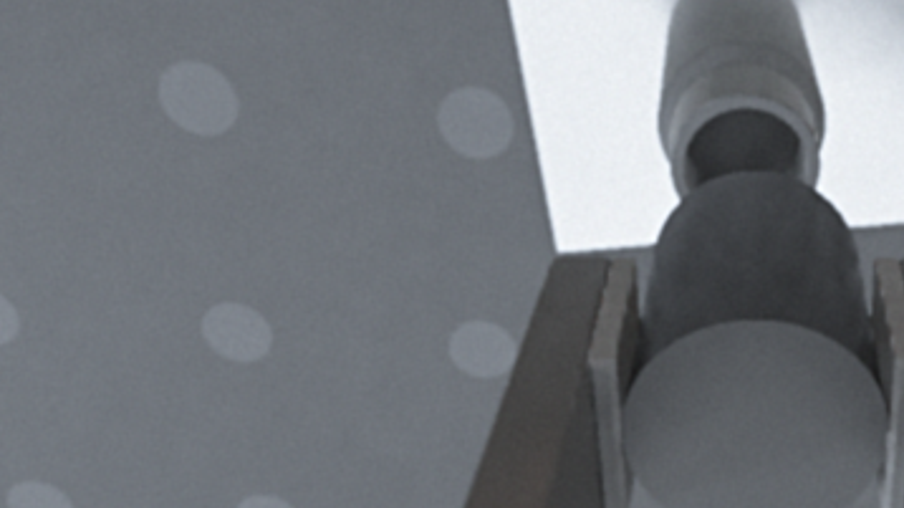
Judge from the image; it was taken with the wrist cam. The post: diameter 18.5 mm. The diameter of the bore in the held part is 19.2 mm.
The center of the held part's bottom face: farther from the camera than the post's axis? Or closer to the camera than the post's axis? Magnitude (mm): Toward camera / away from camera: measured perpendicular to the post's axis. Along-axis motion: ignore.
3 mm farther

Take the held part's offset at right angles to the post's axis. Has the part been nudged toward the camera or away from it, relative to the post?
Away from it

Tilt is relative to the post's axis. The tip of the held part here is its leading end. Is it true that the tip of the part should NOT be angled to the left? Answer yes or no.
no

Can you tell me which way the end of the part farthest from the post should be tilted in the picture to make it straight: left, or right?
Right

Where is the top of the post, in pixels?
(745, 168)

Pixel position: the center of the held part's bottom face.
(755, 266)

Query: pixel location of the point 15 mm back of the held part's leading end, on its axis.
(755, 340)

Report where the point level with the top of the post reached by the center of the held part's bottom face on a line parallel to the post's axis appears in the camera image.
(748, 187)
